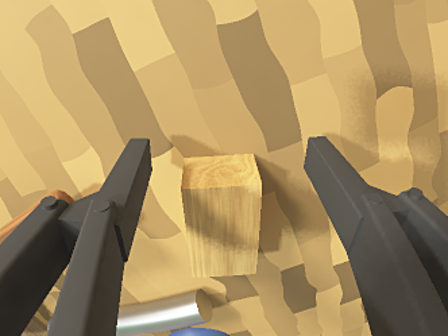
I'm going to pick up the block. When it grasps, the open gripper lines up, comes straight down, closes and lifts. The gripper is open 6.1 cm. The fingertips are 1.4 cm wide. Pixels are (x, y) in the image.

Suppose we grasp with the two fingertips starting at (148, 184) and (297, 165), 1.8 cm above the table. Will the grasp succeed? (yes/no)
yes
